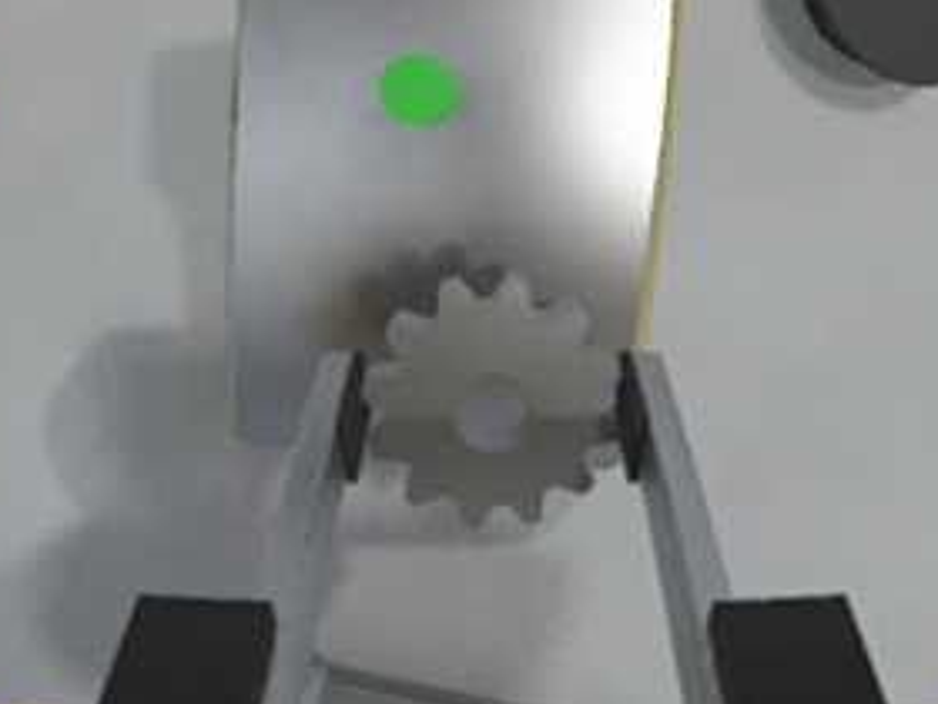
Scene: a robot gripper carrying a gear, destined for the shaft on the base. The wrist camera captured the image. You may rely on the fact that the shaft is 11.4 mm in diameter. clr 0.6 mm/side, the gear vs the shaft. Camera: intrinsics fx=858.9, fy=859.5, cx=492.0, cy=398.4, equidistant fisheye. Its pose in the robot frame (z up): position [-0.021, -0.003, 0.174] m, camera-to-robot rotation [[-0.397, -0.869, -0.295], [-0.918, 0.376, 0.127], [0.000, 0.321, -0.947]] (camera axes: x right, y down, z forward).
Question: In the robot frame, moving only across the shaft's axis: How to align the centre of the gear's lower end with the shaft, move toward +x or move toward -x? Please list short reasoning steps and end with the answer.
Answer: Move to the right ≈ -11.6 mm, along [-0.40, -0.92, 0.00]
Move toward the bottom of the picture ≈ -47.7 mm, along [-0.92, 0.40, 0.00]
x: -11.6 × -0.4 + -47.7 × -0.92 = 48.5 mm
=> +x
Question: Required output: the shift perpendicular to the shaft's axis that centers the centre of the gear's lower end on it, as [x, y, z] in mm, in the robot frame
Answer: [48.4, -8.3, 0.0]
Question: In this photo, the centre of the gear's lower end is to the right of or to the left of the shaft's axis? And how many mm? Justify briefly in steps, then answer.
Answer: Leading end at [491, 394], shaft at [415, 87]
Gap along the axis ≈ 3.5 mm
Pushed straight on, it lands at [491, 388]
Its miss has a component of 74.7 px to the right
Scale that way ≈ 6.46 px/mm
Offset = 74.7 / 6.46 = 11.6 mm
=> Right, 11.6 mm
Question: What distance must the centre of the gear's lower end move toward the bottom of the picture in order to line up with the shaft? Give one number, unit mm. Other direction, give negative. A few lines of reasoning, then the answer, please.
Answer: Leading end at [491, 394], shaft at [415, 87]
Gap along the axis ≈ 3.5 mm
Pushed straight on, it lands at [491, 388]
Its miss has a component of 303.8 px toward the bottom of the picture
Scale that way ≈ 6.37 px/mm
Offset = 303.8 / 6.37 = 47.7 mm
=> -47.7
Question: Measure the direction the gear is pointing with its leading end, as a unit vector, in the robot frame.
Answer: [0.01, 0.03, -1.00]
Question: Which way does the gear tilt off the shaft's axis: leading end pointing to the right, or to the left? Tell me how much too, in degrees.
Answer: Left, 2°
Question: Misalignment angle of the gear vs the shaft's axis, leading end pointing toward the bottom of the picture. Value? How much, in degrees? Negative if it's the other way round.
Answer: 0
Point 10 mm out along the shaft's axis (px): [408, 85]
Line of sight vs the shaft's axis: 5°
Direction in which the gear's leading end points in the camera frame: [-0.03, -0.32, 0.95]
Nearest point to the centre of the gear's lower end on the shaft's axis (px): [413, 87]
